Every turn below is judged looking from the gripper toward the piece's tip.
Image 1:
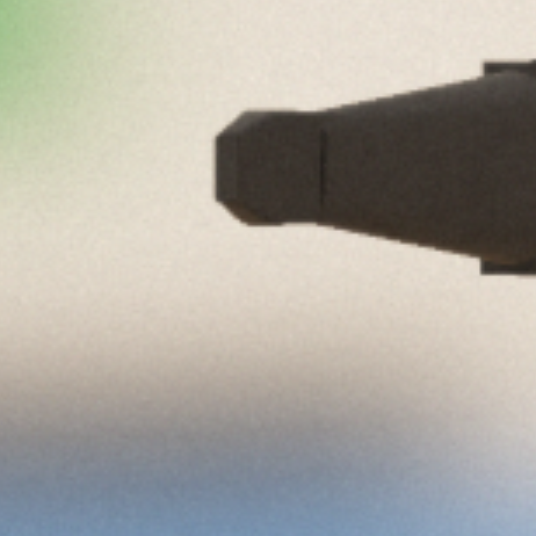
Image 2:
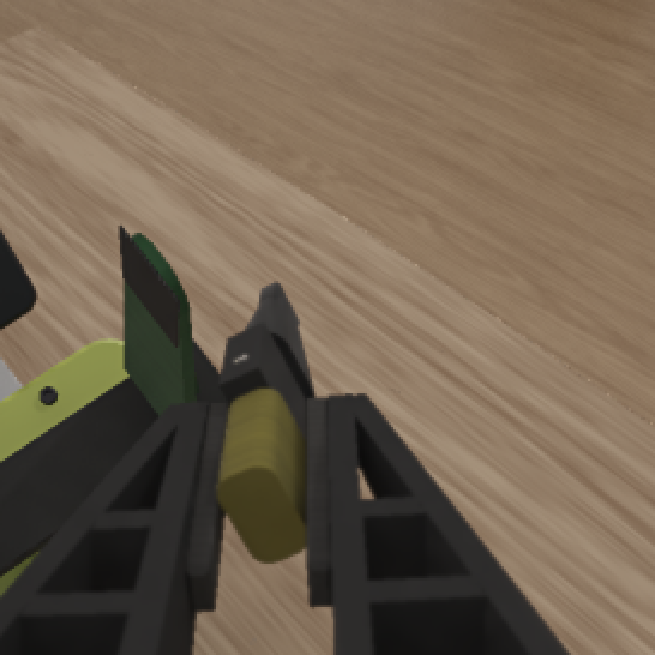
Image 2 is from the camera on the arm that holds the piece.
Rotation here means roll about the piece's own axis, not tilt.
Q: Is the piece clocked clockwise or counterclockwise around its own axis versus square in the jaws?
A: Counterclockwise

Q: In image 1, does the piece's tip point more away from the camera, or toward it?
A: Toward

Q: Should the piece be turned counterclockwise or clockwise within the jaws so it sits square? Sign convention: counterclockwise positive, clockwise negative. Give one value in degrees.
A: -22
